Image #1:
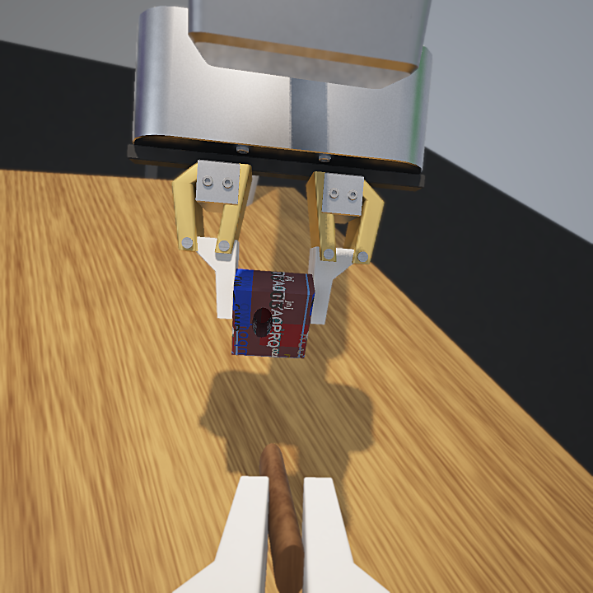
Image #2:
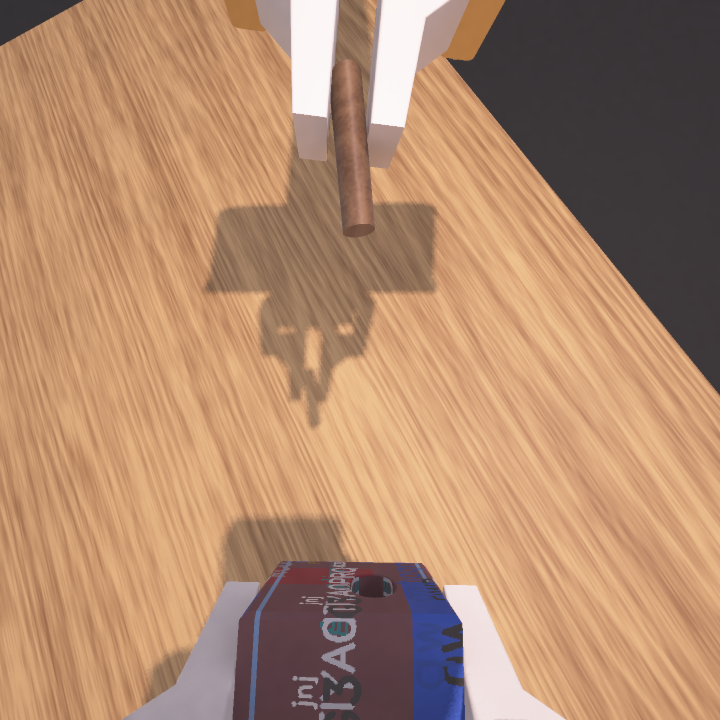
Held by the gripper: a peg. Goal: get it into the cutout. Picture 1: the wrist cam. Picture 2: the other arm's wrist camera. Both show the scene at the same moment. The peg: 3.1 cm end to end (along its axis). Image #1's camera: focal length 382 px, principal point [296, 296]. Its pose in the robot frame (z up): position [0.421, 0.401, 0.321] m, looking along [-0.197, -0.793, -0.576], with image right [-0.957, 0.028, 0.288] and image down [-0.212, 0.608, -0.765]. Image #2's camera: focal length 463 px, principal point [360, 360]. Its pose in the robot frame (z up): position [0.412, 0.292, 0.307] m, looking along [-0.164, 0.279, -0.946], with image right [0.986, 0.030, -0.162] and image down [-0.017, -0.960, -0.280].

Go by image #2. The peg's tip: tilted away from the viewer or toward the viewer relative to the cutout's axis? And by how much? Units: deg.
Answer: 17 degrees away

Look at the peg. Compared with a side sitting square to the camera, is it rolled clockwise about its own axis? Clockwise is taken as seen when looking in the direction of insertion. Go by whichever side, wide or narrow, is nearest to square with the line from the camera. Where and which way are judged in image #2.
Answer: No

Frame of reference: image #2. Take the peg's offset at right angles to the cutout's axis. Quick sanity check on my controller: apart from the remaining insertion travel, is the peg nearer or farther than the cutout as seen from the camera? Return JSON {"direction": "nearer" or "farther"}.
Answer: {"direction": "nearer"}

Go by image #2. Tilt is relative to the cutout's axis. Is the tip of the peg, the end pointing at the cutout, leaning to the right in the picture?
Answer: Yes

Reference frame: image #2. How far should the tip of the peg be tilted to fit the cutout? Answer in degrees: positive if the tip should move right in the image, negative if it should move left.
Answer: -6°

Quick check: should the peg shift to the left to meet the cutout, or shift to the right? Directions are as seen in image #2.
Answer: It should shift to the right.

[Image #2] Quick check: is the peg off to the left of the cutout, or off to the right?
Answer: It's off to the left.

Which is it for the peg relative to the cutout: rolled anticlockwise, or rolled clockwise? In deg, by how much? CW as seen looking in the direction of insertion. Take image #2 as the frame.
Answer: 3 degrees anticlockwise

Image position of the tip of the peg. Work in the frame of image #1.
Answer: [271, 465]

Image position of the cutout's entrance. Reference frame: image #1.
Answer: [262, 323]

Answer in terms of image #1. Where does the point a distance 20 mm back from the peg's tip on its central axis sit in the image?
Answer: [282, 526]

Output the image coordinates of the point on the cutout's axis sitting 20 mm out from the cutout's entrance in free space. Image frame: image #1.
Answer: [261, 354]

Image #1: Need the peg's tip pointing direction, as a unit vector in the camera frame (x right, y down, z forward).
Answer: [-0.19, -0.29, 0.94]

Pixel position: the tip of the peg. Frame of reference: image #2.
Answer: [358, 231]

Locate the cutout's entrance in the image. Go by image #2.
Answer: [372, 584]

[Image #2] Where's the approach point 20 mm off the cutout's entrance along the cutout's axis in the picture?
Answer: [373, 476]

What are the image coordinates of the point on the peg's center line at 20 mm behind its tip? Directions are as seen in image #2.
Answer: [350, 133]

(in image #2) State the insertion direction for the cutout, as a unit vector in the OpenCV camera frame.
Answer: [-0.02, 0.98, -0.21]

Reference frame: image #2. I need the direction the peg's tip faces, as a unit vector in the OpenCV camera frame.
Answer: [0.09, 0.99, 0.09]

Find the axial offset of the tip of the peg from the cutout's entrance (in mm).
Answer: 70.6

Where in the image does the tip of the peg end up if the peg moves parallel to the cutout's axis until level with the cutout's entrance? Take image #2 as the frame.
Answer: [351, 590]

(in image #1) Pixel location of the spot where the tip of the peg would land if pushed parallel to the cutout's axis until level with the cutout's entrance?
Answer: [272, 315]
